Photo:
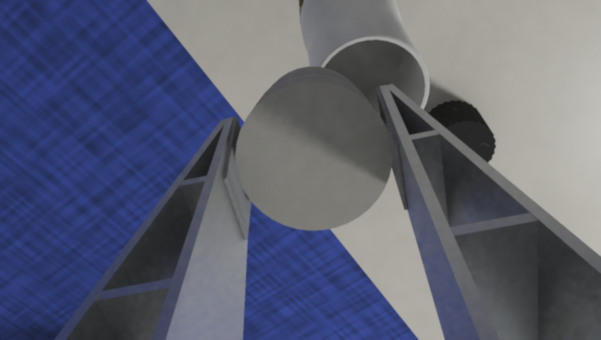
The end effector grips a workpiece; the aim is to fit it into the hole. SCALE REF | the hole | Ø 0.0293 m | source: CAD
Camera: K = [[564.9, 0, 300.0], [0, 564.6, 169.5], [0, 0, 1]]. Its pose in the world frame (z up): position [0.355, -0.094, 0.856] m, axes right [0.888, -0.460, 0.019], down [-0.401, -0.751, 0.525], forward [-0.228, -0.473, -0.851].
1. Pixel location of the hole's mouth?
(370, 92)
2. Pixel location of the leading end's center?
(313, 119)
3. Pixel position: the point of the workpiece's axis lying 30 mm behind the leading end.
(313, 157)
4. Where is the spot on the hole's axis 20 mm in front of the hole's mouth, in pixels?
(381, 126)
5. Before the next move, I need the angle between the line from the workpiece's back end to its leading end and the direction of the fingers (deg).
12.3°
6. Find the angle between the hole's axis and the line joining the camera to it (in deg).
25.1°
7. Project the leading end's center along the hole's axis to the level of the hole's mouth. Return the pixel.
(311, 95)
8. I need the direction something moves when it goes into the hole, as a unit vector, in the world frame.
[0.00, 0.00, -1.00]
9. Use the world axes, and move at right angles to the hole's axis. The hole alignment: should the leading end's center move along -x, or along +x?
+x
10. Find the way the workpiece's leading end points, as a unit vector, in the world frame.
[-0.07, -0.20, -0.98]
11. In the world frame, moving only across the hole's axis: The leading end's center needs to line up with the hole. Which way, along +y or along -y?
-y
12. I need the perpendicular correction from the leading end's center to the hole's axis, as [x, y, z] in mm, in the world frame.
[14.6, -6.7, 0.0]
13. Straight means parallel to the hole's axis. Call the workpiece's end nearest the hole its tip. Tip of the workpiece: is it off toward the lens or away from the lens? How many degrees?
Away from the lens, 12.2°
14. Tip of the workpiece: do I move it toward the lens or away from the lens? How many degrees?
Toward the lens, 12.2°
